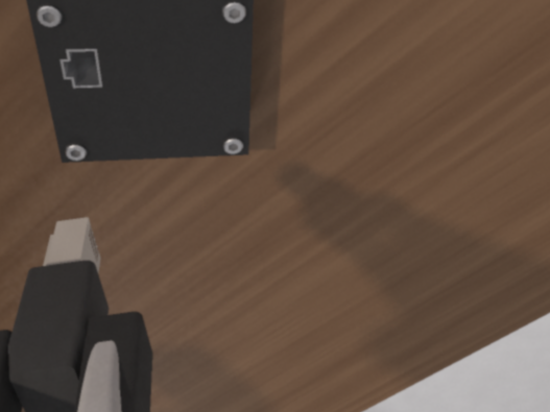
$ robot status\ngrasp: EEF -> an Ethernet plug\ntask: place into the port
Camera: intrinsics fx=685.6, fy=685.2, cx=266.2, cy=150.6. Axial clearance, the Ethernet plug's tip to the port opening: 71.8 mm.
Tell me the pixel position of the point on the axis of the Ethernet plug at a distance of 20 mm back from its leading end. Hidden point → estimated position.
[66, 307]
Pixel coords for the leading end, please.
[79, 239]
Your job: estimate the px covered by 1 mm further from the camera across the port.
2.7
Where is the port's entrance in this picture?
[84, 68]
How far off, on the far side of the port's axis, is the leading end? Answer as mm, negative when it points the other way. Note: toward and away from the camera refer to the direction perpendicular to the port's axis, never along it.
-6.7
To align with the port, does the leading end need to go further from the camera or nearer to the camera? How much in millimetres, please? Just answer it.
6.7 mm further
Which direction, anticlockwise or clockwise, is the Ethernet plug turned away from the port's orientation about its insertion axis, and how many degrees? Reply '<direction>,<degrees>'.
anticlockwise,7
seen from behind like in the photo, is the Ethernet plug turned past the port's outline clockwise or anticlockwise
anticlockwise
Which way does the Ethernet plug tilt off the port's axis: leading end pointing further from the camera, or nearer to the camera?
Further
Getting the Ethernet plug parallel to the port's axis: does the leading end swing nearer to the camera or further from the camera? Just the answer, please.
Nearer
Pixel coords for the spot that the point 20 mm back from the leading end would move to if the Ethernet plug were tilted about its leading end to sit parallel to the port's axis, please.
[69, 317]
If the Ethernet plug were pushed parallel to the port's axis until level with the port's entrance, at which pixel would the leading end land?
[103, 52]
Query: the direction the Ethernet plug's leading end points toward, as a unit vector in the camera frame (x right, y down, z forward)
[-0.10, -0.55, 0.83]
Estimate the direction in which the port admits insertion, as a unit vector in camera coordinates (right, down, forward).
[-0.11, -0.67, 0.74]
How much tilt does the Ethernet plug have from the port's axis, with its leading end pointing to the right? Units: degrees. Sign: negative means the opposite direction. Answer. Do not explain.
+2
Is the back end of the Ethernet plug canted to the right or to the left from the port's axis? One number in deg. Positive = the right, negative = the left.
-2
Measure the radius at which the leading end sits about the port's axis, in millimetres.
8.1
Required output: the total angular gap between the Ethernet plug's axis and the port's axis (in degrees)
9
